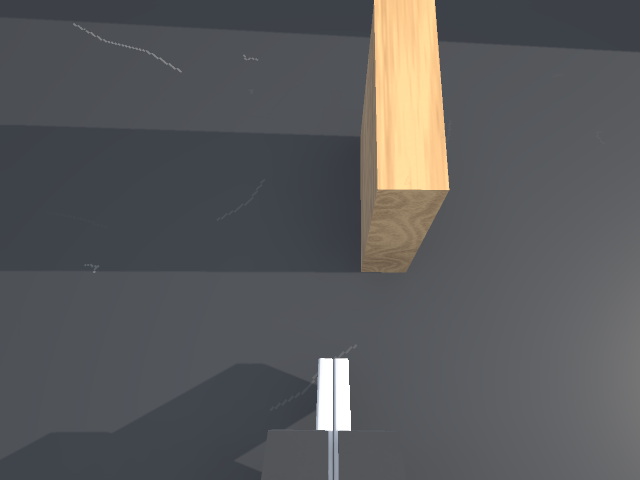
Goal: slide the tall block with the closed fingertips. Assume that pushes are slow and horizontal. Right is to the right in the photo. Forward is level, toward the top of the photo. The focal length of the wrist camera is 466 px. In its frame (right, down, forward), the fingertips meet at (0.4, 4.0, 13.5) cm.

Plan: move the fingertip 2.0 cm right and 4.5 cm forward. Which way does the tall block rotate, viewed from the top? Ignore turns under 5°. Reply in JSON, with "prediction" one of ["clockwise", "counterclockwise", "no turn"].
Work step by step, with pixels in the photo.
The push goes from (333, 376) to (394, 231).
In the photo, it goes mostly up.
The center of mass is at (392, 156). Projected to the push's height, it's at (383, 193).
The push's line passes right of the center of mass.
Pushing up, right of the center of mass, turns it counterclockwise.
Answer: {"prediction": "counterclockwise"}

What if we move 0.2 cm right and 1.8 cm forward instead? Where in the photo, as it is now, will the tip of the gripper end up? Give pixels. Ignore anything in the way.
(338, 316)

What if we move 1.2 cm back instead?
(333, 421)

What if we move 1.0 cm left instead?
(297, 376)

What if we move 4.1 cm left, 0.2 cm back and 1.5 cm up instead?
(173, 380)
